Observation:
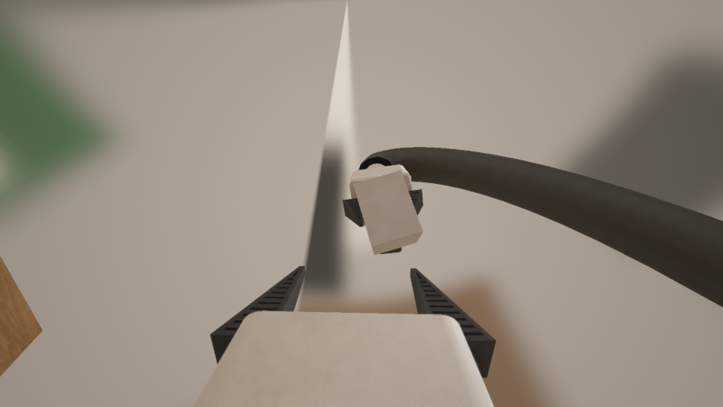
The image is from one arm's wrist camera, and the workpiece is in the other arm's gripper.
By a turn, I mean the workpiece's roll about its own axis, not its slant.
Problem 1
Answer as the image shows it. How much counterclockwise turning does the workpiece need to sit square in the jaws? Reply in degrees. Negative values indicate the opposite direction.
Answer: -9

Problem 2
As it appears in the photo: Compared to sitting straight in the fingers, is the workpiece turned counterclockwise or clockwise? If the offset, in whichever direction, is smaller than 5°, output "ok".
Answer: Counterclockwise

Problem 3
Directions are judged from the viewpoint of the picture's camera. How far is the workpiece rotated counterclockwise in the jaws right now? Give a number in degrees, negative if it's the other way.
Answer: 9

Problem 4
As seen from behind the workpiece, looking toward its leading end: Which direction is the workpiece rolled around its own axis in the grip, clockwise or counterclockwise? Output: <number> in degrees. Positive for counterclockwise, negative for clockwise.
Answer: -9
